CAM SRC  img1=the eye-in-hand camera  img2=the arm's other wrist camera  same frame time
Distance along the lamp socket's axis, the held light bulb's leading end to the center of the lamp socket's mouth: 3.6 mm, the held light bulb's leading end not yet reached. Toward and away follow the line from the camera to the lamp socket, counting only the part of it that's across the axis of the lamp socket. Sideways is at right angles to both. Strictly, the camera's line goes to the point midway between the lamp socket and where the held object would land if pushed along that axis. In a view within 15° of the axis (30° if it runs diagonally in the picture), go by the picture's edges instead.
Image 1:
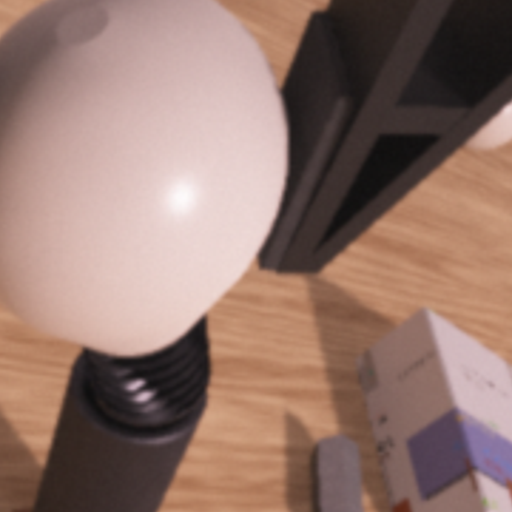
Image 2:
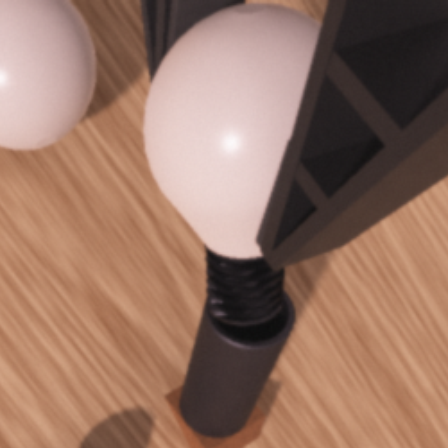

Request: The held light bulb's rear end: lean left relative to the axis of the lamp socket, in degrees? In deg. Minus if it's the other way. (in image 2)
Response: +15
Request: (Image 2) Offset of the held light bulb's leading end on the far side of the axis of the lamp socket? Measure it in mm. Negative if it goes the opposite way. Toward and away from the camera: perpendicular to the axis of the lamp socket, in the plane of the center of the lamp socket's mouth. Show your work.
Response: Image 2: leading end at (244, 303), lamp socket at (250, 309)
Image 1: leading end at (152, 381), lamp socket at (139, 384)
Let g be the gap along the axis, d the offset away from image 2's camera, and s the offset to the right in image 2
s ≈ -1.4 mm
In image 2 it looks 0.6 mm out along the axis: 0.61 g + 0.79 d + 0.01 s = 0.6
In image 1 it looks 1.3 mm across the axis (right is positive): -0.92 d + 0.39 s = 1.3
Solving: g = 3.6 mm, d = -2.0 mm
=> -2.0
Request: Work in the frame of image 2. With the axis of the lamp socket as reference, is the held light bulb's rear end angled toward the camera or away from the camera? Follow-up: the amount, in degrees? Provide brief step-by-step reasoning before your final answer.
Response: If it were straight, the held light bulb would be seen about 38° from end-on
It's seen about 54° from end-on
Its rear end leans 54 - 38 = 16° away from the camera, so its leading end points toward the camera
=> away, 16 degrees
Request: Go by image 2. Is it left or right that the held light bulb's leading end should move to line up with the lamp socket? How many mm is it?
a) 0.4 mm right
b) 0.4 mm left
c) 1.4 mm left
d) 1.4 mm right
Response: d
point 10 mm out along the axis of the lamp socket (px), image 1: (160, 327)
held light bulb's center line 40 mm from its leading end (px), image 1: (97, 100)
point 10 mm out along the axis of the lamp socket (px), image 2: (263, 275)
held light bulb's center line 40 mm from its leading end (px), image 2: (249, 67)
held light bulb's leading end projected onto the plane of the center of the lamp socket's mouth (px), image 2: (240, 315)
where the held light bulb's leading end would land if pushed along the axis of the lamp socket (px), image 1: (145, 400)
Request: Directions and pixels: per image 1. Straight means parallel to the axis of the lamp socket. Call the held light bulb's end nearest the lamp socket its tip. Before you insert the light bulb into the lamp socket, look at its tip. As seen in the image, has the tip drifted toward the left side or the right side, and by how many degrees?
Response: The right side, 19 degrees
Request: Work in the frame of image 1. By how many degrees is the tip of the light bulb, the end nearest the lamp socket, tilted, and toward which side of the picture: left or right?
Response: 19° to the right
